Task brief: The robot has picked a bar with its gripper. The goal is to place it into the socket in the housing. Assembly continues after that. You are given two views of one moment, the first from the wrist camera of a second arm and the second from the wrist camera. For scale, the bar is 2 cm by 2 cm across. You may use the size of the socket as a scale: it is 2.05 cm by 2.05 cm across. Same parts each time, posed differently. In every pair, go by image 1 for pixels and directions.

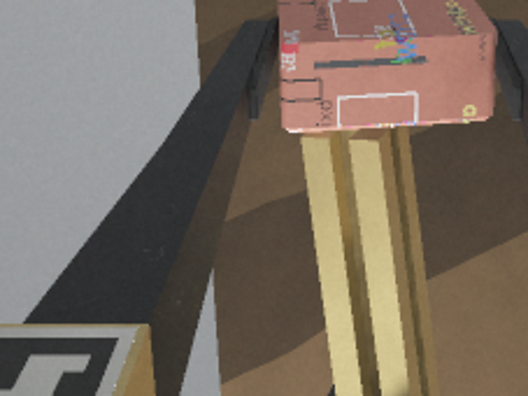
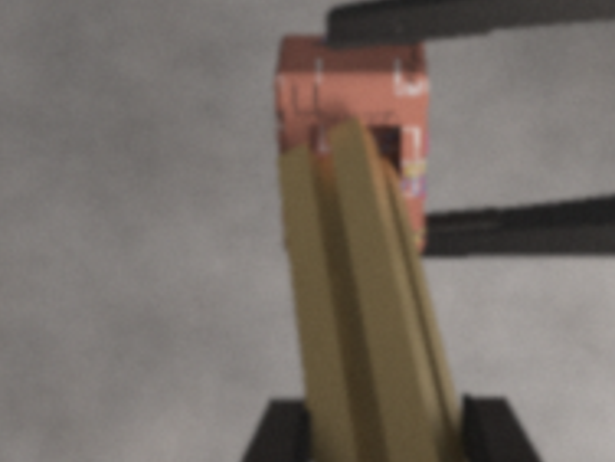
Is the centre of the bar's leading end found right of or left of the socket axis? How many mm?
left, 4.1 mm

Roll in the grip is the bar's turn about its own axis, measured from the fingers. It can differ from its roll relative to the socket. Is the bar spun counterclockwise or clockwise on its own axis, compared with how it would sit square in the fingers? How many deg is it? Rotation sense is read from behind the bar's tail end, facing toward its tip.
counterclockwise, 27°

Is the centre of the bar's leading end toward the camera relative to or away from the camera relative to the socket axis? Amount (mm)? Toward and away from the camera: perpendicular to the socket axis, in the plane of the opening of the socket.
away, 3.2 mm

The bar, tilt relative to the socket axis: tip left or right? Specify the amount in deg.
left, 7°

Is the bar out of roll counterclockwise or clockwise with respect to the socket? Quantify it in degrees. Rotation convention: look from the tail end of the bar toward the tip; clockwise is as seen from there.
counterclockwise, 28°

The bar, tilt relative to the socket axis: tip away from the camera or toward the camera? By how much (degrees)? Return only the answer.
away, 7°

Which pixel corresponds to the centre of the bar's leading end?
(354,121)

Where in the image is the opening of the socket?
(371,97)

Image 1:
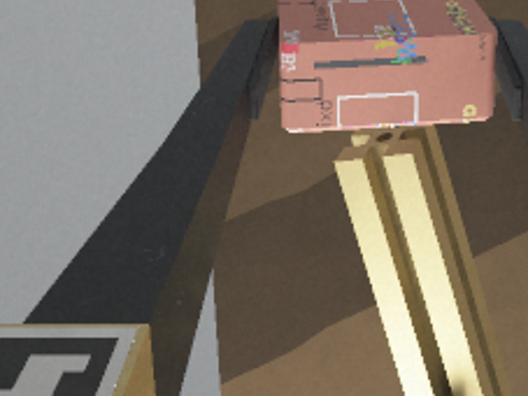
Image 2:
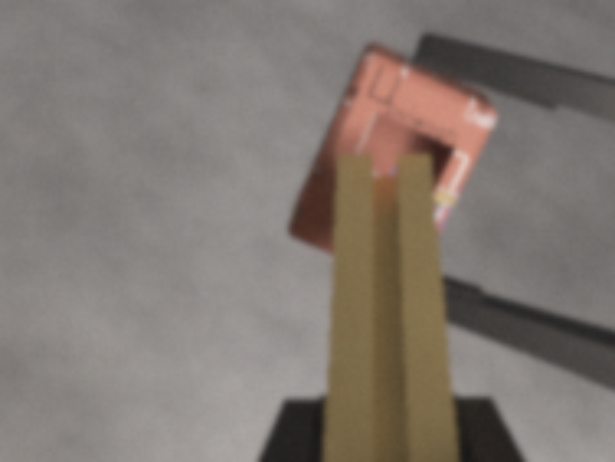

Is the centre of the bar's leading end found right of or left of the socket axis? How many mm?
right, 3.2 mm

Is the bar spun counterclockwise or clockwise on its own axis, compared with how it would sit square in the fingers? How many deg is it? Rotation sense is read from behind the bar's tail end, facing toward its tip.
0°

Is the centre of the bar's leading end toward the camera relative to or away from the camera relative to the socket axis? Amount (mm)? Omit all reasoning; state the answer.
away, 2.4 mm

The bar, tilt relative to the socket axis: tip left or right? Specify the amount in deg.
left, 16°

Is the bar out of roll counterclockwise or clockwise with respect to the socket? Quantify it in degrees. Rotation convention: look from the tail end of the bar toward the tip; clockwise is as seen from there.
counterclockwise, 24°

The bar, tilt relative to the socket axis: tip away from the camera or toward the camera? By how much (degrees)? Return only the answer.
away, 6°

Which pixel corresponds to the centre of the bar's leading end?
(384,137)

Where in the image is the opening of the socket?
(371,97)

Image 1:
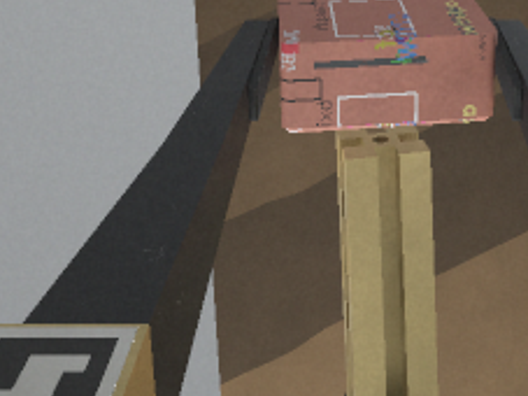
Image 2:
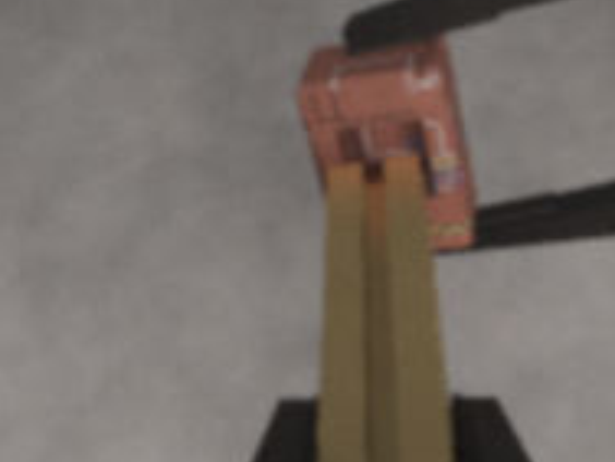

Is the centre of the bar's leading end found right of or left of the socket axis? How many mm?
right, 2.4 mm

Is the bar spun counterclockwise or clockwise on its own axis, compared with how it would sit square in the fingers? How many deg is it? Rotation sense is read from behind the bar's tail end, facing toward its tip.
counterclockwise, 10°

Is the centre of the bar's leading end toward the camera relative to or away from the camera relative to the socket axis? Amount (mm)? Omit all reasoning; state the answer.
away, 0.9 mm

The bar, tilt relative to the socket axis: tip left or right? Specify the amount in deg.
left, 2°

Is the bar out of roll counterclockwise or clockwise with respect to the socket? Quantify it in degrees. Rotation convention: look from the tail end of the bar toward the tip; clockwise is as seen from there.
clockwise, 2°

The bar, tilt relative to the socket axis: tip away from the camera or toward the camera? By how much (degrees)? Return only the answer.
away, 9°

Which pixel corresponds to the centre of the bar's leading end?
(380,139)

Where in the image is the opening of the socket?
(371,97)

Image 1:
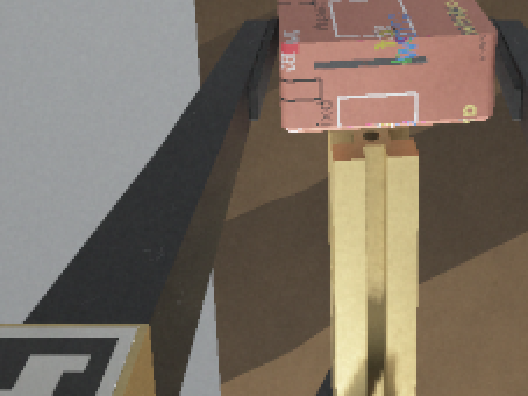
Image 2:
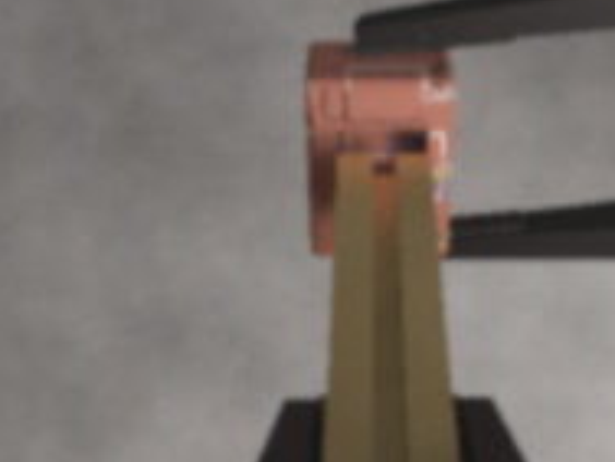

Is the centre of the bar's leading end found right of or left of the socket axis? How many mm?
0.0 mm

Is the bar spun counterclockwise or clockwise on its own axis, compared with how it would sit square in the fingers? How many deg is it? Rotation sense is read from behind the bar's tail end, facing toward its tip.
0°

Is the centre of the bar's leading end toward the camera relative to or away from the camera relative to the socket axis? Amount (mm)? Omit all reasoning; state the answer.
0.0 mm

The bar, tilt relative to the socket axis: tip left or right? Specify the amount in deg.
0°

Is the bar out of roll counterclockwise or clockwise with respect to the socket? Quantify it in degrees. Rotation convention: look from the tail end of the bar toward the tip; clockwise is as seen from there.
0°

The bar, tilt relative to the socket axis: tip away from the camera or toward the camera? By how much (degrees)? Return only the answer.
0°

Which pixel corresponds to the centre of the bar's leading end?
(371,136)

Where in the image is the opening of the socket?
(371,97)
